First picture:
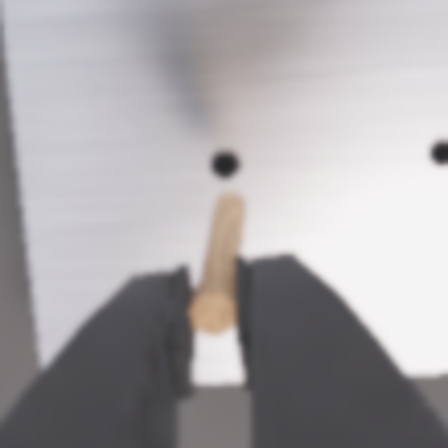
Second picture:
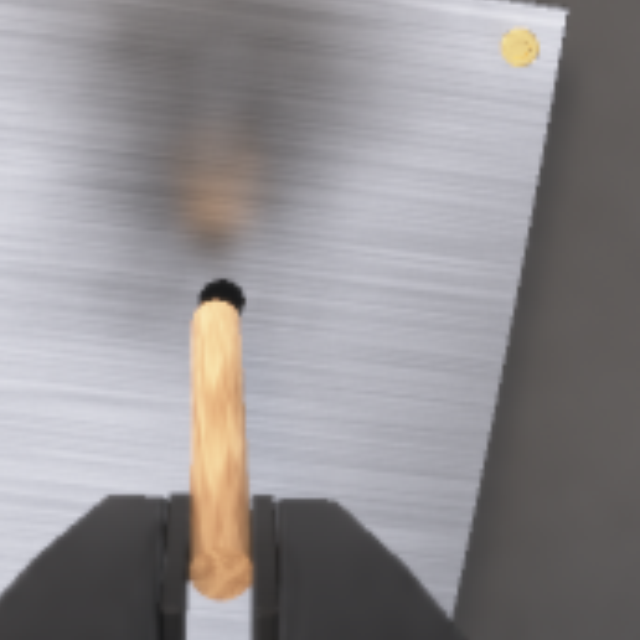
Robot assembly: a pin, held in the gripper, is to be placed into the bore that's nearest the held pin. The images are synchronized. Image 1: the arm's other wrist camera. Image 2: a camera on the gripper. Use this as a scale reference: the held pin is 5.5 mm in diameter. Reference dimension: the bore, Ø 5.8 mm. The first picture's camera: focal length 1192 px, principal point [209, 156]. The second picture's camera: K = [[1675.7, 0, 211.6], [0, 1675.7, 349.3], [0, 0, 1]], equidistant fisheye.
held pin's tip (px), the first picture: [230, 206]
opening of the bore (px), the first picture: [225, 164]
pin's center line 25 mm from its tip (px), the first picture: [224, 248]
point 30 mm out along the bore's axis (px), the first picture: [222, 219]
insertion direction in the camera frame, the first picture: [0.03, -0.27, 0.96]
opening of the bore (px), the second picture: [221, 301]
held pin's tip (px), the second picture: [216, 322]
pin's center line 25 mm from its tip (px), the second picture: [218, 421]
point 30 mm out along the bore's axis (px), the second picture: [221, 392]
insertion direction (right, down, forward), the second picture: [0.01, -0.35, 0.94]
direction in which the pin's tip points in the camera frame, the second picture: [-0.01, -0.41, 0.91]
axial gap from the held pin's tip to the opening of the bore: 15.6 mm
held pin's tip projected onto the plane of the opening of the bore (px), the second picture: [216, 280]
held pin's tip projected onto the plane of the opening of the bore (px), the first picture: [231, 179]
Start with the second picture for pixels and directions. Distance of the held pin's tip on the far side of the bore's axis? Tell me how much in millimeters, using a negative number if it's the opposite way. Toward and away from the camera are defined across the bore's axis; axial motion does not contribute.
-2.8
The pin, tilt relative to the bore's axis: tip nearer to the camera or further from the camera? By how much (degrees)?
4.1° nearer
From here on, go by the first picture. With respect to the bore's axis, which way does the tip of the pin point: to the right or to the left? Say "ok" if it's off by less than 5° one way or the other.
ok
